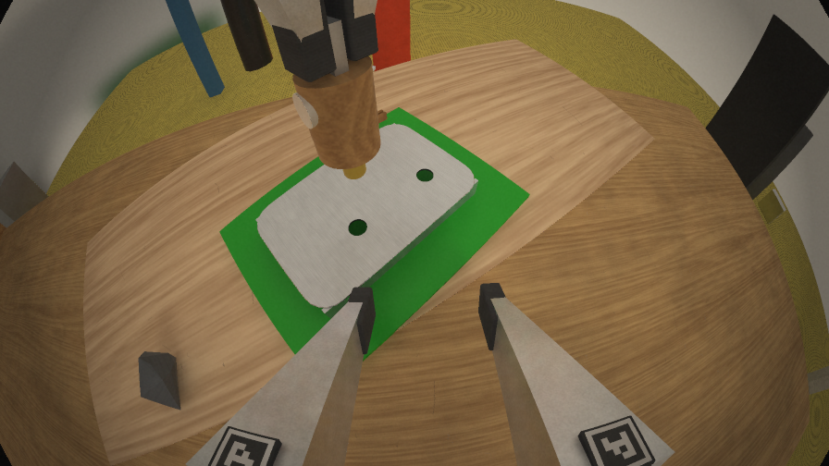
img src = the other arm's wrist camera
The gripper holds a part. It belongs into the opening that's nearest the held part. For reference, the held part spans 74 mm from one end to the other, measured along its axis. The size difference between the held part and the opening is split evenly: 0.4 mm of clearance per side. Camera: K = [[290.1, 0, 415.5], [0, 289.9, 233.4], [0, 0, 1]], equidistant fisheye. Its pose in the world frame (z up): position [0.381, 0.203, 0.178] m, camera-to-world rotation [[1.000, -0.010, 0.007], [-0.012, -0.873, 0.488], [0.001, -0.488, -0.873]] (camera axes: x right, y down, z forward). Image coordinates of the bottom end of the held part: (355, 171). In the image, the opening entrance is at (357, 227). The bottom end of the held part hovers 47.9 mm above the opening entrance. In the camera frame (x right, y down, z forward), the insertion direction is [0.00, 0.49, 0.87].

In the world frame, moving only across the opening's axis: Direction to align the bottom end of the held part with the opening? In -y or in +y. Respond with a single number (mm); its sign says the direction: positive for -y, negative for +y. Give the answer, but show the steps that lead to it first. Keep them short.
Move right ≈ -7.1 mm, along [0.95, 0.33, 0.00]
Move away from the camera ≈ -0.4 mm, along [-0.33, 0.95, 0.00]
y: -7.1 × 0.33 + -0.4 × 0.95 = -2.7 mm
Final answer: 2.7
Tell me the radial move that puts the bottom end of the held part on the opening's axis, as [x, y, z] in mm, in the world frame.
[-6.6, -2.7, 0.0]
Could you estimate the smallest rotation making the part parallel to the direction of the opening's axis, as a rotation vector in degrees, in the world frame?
[1, 0, 0]
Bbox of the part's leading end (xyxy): [344, 163, 365, 179]
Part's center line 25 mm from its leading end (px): (345, 131)
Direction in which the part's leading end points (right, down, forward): [0.00, 0.50, 0.87]
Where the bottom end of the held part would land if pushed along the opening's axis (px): (368, 223)
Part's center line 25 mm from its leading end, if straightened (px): (345, 131)
